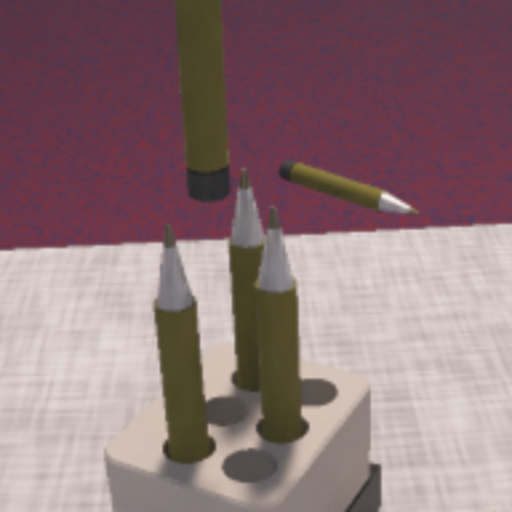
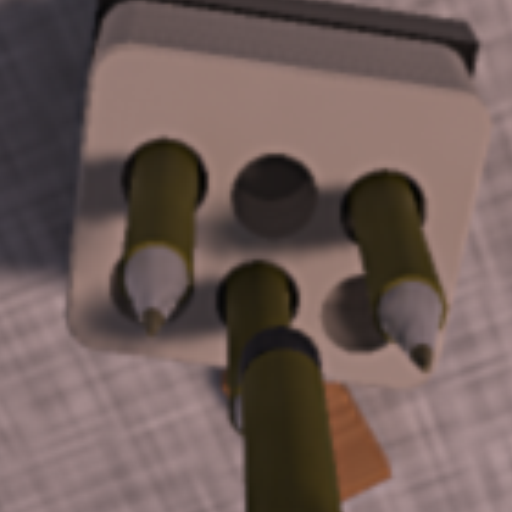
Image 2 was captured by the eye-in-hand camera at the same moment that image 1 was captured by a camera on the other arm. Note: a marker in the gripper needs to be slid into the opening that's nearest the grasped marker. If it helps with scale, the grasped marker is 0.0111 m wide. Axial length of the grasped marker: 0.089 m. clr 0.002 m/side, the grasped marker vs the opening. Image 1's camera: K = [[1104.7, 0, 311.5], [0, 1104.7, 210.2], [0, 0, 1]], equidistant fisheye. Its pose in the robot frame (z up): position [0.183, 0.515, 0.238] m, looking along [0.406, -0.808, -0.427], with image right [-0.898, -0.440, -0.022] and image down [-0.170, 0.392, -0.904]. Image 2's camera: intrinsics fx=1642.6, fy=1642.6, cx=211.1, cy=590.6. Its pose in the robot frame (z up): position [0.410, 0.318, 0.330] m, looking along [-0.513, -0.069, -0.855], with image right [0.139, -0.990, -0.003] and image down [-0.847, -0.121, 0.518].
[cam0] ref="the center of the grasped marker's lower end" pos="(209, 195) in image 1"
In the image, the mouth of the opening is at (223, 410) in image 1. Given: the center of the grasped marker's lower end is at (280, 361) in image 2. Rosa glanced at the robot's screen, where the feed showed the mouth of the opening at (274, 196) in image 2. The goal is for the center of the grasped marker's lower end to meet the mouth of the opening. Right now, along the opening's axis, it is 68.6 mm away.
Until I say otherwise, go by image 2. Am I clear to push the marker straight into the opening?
Yes. It's lined up and straight, so push it straight in.
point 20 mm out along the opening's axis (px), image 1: (219, 352)
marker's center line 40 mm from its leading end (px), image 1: (200, 45)
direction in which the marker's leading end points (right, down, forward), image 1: [0.02, 0.91, 0.42]
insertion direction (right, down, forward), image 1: [0.02, 0.90, 0.43]
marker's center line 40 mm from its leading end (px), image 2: (292, 498)
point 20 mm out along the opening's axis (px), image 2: (278, 235)
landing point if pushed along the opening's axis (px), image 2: (267, 202)
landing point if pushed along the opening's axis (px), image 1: (225, 413)
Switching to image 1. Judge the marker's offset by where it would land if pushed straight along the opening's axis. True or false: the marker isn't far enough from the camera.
True
